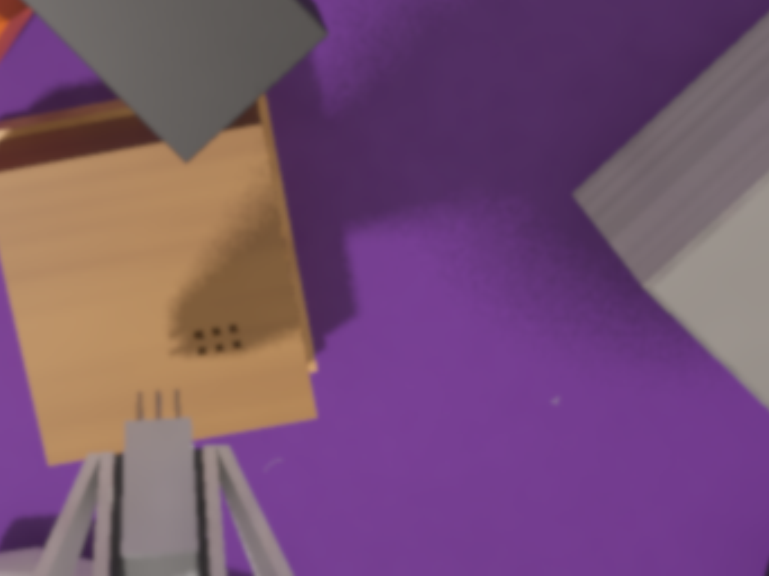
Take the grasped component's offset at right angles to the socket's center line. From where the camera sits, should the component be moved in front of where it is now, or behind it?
in front
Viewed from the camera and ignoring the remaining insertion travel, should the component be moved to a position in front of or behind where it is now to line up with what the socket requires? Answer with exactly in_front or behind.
in_front
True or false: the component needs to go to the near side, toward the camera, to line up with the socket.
True
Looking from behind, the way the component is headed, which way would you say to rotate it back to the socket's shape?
Counterclockwise.
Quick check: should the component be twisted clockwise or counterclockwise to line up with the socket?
counterclockwise
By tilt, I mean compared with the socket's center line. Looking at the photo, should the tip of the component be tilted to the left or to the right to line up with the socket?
To the right.
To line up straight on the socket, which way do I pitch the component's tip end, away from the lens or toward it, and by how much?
Away from the lens, 7.3°
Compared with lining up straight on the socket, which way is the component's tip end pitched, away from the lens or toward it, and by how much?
Toward the lens, 7.3°
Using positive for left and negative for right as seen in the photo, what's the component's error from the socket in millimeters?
+8.2 mm
